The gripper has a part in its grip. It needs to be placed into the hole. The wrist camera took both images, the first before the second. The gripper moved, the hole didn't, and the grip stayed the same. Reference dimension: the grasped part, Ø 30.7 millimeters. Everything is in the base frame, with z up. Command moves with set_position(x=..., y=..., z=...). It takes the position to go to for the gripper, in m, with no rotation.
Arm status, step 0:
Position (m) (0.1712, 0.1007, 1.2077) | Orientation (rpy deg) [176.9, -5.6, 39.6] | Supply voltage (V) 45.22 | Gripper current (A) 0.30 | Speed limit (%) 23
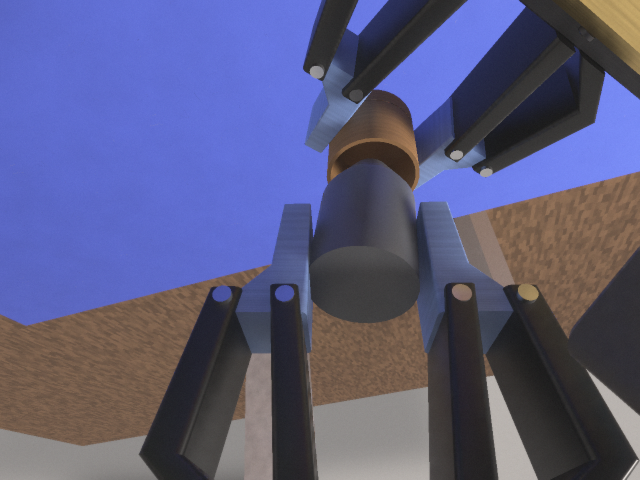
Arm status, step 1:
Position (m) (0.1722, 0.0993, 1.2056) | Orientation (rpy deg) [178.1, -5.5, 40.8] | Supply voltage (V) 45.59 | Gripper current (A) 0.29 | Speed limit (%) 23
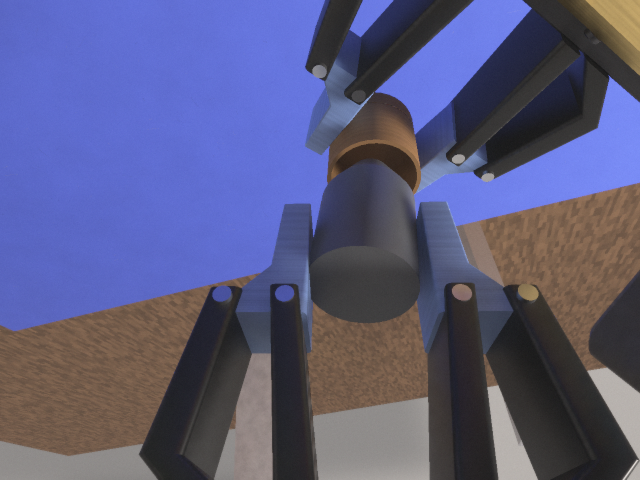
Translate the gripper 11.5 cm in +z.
set_position(x=0.1722, y=0.0993, z=1.3206)
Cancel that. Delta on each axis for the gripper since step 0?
(0.0010, -0.0014, -0.0021)
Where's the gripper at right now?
(0.1722, 0.0993, 1.2056)
